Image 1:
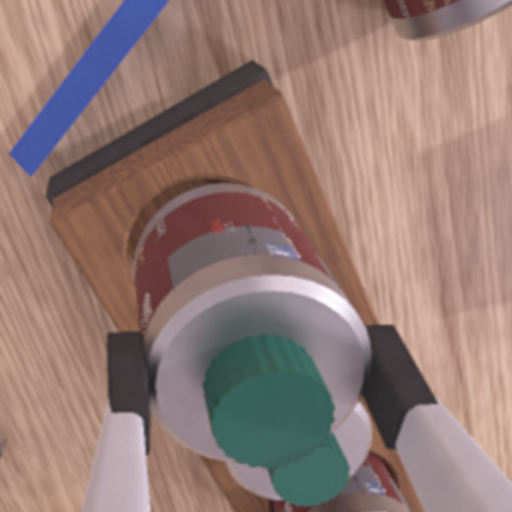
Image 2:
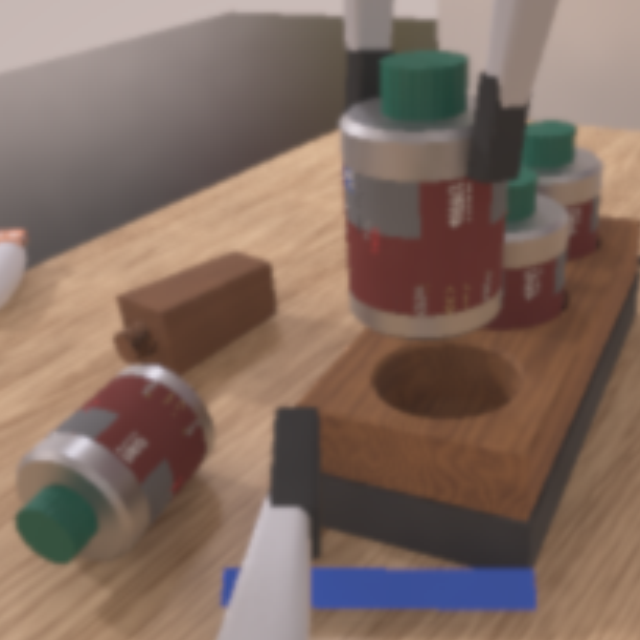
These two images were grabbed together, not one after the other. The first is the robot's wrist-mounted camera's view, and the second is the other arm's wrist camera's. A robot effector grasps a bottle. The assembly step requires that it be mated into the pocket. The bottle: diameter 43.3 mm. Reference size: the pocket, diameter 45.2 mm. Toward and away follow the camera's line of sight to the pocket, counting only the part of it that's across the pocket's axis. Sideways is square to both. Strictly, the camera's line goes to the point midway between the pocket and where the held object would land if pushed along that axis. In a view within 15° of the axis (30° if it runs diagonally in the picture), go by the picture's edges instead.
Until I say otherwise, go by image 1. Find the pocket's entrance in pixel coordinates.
(201,253)
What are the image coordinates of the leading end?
(216,262)
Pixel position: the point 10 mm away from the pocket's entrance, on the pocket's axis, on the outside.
(206,267)
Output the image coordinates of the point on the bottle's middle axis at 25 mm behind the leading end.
(232,308)
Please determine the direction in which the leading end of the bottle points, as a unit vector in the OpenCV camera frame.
[0.00, -0.52, 0.86]
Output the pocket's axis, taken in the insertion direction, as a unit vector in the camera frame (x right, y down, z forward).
[-0.01, -0.49, 0.87]
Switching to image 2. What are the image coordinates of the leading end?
(424,307)
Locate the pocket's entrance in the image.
(447,375)
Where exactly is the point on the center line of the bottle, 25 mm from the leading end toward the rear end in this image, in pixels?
(424,224)
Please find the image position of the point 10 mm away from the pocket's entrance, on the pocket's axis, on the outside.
(446,347)
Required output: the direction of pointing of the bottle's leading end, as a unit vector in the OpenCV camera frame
[0.06, 0.83, 0.55]
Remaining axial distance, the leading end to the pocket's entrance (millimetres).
26.6 mm
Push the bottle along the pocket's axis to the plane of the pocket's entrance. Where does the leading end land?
(426,386)
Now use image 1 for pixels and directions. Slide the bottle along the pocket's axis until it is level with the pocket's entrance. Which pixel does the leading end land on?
(202,226)
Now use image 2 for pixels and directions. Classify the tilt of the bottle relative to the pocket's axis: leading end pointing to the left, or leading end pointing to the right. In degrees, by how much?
Left, 1°
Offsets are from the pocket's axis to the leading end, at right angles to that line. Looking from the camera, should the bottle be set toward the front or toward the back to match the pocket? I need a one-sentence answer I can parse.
It should be set toward the back.
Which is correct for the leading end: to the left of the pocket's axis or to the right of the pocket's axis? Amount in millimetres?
Left, 6.4 mm
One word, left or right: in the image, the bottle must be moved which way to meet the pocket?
right
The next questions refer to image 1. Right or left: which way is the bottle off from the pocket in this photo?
It's off to the right.
